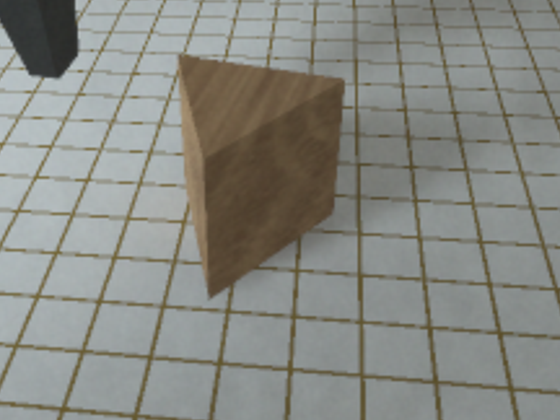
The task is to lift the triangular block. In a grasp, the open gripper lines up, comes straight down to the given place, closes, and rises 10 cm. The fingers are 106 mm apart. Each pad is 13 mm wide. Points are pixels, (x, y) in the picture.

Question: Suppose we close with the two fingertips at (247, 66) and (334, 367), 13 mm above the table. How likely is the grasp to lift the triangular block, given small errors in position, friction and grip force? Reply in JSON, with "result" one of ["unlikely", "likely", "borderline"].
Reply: {"result": "borderline"}
